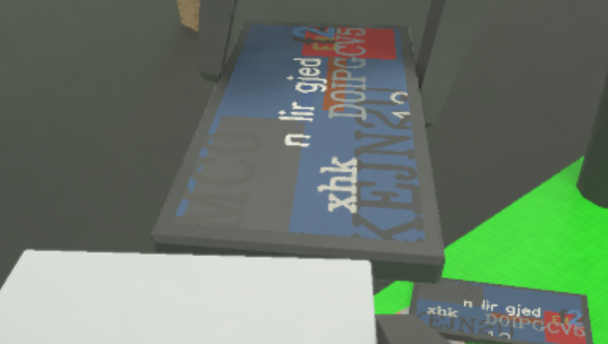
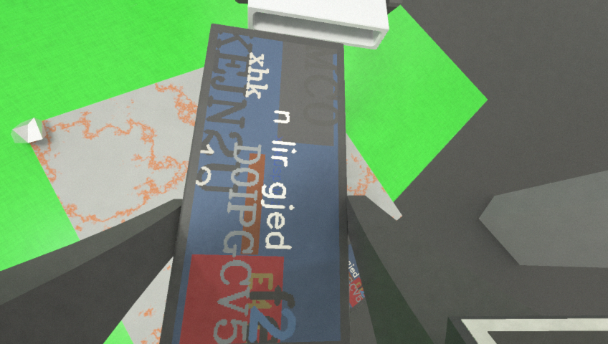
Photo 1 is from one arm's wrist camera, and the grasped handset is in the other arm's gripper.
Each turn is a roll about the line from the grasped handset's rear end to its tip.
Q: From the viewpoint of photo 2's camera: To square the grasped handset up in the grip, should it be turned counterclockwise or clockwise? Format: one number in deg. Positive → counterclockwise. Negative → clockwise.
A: +11.8

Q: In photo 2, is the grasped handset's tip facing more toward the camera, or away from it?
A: Away
